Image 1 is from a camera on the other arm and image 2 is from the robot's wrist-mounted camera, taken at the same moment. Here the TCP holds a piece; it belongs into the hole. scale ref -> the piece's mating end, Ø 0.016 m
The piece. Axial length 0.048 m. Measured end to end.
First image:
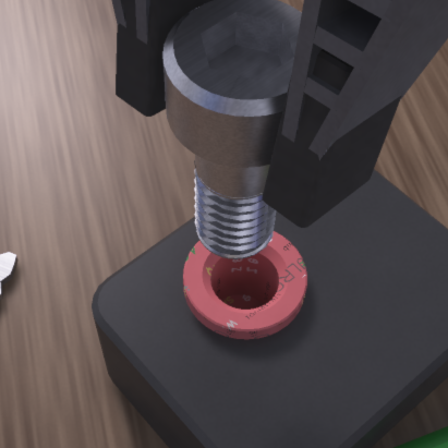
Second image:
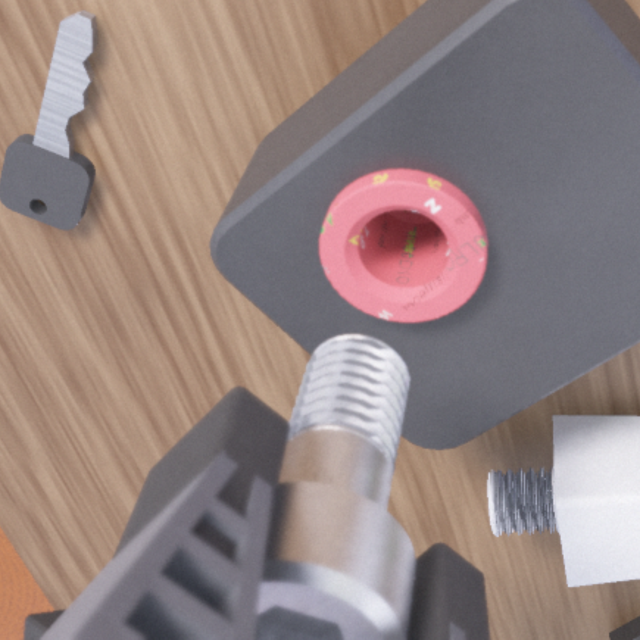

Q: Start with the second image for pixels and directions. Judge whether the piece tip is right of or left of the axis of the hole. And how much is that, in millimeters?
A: Left, 2.9 mm
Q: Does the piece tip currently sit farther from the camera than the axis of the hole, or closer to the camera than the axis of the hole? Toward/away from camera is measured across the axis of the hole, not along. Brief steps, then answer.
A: The second image: tip at (358, 372), hole at (402, 255)
The first image: tip at (234, 227), hole at (245, 275)
Let g be the gap along the axis, d the offset away from the second image's camera, and s the offset to the right in the second image
s ≈ -2.9 mm
In the second image it looks 18.8 mm out along the axis: 0.55 g + 0.83 d + 0.01 s = 18.8
In the first image it looks 9.2 mm out along the axis: 0.51 g - 0.86 d - 0.07 s = 9.2
Solving: g = 26.4 mm, d = 5.2 mm
Answer: Farther
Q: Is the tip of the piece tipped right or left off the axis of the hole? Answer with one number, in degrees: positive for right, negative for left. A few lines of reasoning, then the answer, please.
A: Tip at (358, 372)
30 mm back along its center line: (322, 524)
If it were straight, that would be at (323, 524)
The difference has a component of 1.5 px left
At about 7.87 px/mm, that's 1.5 / 7.87 = 0.2 mm
Its rear end leans asin(0.2 / 30) = 0° that way
Answer: 0
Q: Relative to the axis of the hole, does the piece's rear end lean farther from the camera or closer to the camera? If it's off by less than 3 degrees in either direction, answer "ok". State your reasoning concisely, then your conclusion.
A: Tip at (358, 372)
30 mm back along its center line: (322, 524)
If it were straight, that would be at (323, 524)
The difference has a component of 0.2 px closer to the camera
At about 5.38 px/mm, that's 0.2 / 5.38 = 0.0 mm
Its rear end leans asin(0.0 / 30) = 0° that way
Answer: ok
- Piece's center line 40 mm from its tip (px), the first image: (244, 83)
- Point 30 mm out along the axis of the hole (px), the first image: (254, 199)
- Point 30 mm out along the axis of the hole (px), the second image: (379, 366)
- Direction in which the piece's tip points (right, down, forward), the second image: [0.10, -0.51, 0.85]
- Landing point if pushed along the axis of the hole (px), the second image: (381, 276)
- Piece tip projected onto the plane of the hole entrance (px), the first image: (229, 291)
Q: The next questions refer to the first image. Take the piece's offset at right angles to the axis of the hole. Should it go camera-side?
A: No.
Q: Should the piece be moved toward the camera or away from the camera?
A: away from the camera
